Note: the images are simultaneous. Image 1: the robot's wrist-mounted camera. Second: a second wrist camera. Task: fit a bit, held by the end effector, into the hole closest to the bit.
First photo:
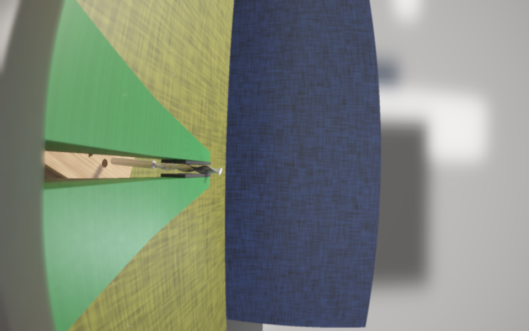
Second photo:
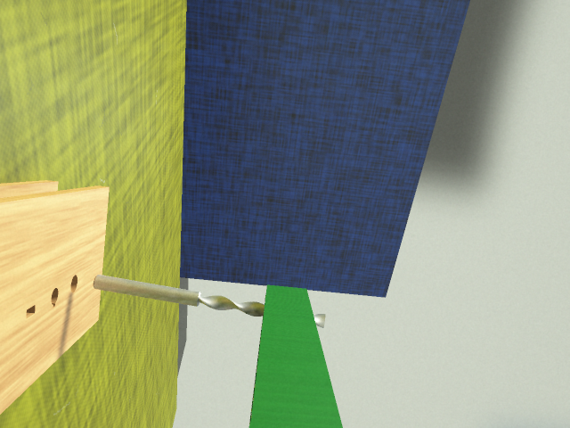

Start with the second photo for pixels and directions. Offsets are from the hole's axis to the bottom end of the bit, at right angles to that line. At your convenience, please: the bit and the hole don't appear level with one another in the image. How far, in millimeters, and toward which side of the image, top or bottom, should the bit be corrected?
Toward the bottom, 1 mm

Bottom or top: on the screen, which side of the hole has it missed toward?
top

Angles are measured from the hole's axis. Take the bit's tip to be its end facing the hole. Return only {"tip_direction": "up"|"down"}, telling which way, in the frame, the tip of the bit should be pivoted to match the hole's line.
{"tip_direction": "down"}

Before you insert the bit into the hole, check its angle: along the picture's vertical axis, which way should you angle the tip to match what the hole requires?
Down

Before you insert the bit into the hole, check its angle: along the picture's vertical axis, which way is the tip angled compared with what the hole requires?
Up
